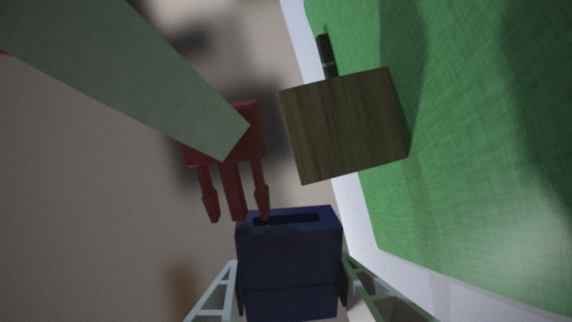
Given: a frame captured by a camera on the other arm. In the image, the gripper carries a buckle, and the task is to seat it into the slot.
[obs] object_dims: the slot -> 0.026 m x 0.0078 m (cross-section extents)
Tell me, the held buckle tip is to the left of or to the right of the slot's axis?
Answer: left
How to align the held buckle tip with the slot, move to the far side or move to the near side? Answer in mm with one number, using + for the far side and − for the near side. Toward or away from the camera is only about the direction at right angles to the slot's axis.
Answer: 1
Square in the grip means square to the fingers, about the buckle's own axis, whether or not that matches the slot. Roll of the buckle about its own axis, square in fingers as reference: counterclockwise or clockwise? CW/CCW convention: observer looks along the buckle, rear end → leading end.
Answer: clockwise
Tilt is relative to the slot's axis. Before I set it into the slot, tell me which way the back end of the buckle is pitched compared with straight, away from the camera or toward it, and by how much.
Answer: Toward the camera by 6°
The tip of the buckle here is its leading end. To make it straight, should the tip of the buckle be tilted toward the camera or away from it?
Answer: The tip should be tilted 6° toward the camera.
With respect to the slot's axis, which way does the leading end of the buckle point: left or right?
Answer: right
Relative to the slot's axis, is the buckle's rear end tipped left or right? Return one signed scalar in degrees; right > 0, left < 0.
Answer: -7
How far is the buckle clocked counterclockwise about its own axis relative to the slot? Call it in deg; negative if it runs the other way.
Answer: -10
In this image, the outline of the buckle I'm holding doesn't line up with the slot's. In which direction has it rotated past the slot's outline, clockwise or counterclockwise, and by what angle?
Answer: Clockwise, 10°.
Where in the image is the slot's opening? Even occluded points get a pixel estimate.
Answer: [286, 219]
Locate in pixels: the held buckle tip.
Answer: [240, 217]
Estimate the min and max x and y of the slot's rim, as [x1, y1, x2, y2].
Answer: [252, 212, 322, 226]
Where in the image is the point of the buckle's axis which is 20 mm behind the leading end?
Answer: [228, 169]
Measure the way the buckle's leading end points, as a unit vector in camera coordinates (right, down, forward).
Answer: [0.14, 0.91, 0.38]
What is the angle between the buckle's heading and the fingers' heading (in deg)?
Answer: 40 degrees
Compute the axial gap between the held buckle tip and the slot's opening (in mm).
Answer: 3 mm
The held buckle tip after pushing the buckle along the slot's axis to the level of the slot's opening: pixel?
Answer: [241, 223]
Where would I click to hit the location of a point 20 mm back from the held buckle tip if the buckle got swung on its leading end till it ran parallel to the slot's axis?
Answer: [235, 166]
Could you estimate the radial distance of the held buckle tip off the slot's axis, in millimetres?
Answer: 17 mm
